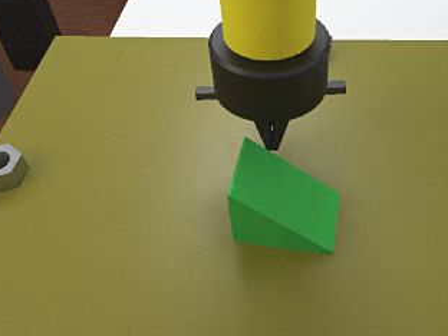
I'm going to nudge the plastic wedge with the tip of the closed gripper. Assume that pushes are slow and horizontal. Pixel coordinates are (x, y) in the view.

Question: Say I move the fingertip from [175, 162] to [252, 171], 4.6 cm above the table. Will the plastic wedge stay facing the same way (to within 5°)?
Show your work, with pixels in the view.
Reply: In the view, it goes mostly right.
The center of mass is at [273, 201]. Projected to the push's height, it's at [272, 173].
The push's line passes through the center of mass.
Pushing right, through the center of mass, slides it with almost no turn.
Answer: Yes.
